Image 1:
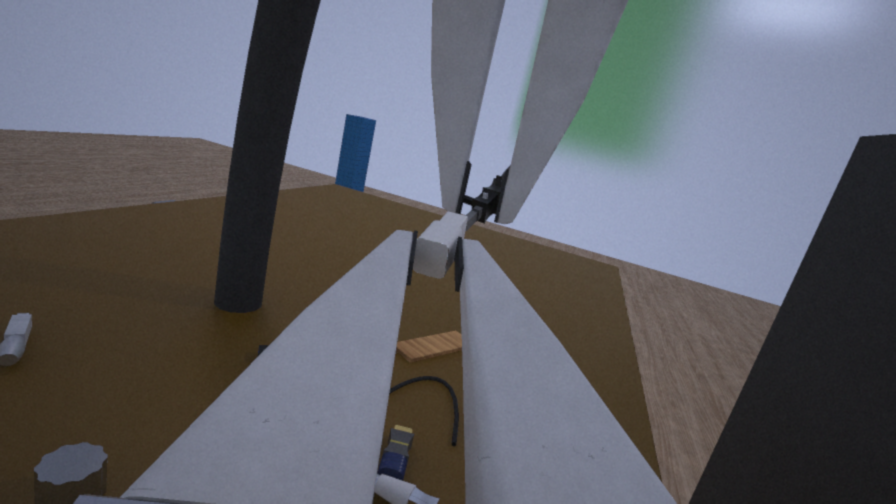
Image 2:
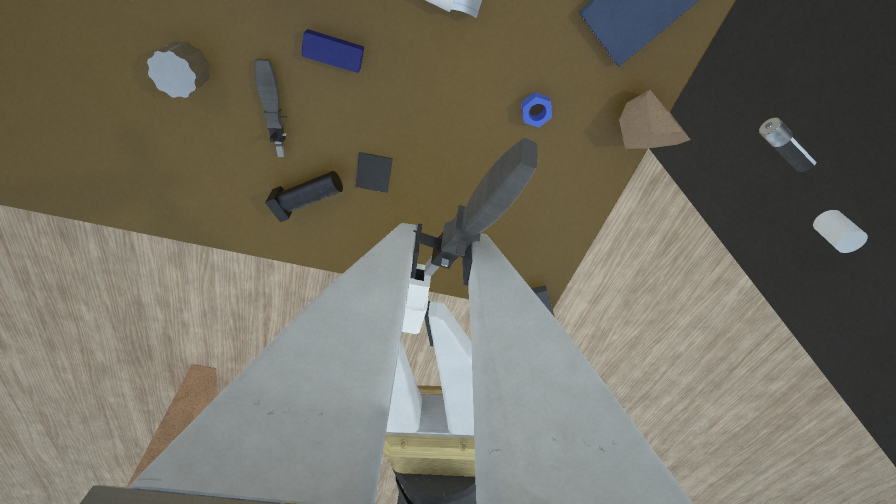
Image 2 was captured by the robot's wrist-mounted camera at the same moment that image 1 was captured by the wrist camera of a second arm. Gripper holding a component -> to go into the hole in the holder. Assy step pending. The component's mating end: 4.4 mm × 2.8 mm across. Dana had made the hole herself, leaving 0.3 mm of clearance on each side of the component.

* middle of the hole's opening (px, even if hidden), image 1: (455,225)
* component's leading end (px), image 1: (463,225)
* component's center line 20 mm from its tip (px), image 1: (485,204)
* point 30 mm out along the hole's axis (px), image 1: (473,202)
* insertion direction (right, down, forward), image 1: [-0.28, 0.40, -0.87]
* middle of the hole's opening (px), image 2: (419,274)
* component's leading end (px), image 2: (428,270)
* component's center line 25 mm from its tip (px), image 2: (456,237)
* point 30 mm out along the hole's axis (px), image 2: (434,218)
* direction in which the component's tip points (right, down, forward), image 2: [-0.39, 0.43, 0.81]
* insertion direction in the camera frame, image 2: [-0.20, 0.62, 0.76]
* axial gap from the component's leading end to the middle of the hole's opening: 3.1 mm
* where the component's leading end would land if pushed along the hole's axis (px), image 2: (426,275)
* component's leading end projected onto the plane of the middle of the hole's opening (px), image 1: (461,228)
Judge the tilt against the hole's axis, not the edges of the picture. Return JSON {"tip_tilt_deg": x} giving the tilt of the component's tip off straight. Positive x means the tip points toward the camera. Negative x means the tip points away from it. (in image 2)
{"tip_tilt_deg": -9}
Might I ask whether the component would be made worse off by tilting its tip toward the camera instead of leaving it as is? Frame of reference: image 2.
No
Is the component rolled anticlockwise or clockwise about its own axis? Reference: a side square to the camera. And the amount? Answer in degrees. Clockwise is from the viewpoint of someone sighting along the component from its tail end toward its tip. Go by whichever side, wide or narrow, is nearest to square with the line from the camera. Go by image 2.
28° anticlockwise
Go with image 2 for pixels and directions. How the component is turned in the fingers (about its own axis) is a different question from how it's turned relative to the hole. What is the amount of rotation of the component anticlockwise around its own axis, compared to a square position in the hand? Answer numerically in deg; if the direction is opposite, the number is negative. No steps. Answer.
-2
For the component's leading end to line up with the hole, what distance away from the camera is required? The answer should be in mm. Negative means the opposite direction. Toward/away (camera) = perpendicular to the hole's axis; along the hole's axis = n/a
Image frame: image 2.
-0.7
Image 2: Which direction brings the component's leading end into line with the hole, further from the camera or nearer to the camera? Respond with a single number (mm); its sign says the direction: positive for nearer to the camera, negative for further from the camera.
+0.7
